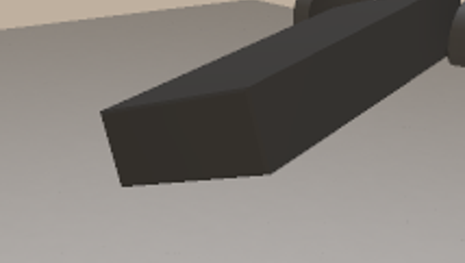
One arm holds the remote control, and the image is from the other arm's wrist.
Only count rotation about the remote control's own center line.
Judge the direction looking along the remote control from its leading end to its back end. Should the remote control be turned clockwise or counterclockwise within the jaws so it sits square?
Clockwise
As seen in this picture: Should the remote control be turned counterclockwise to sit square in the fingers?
No
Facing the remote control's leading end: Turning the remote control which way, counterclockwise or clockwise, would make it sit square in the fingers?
Clockwise
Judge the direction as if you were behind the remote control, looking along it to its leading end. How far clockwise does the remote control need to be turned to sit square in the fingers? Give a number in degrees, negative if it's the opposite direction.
-19
